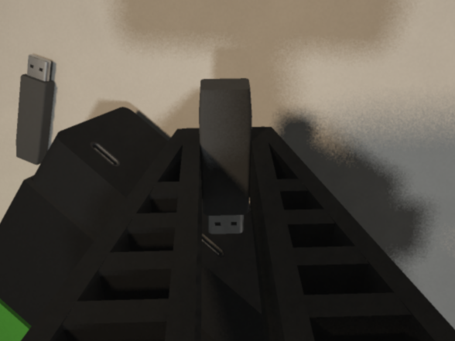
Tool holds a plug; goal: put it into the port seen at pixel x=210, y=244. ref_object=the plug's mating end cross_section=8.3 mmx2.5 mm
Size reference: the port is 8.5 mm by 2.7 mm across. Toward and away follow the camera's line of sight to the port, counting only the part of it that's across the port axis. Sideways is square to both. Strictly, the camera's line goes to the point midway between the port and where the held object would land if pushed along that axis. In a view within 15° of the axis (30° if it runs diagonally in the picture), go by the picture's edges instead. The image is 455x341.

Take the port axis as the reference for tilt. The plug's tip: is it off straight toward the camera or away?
Away, by 19°.
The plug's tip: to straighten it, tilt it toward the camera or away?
Toward, by 19°.
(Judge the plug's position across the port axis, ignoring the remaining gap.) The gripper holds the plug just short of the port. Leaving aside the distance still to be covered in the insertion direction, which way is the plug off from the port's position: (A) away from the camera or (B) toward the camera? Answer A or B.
B
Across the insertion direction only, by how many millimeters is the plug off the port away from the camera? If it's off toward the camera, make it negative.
-6.8 mm
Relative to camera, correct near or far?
Far
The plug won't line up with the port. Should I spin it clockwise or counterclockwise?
Spin it 25° clockwise.
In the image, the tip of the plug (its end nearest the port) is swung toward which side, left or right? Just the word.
right
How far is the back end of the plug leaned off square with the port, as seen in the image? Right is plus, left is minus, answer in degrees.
-29°
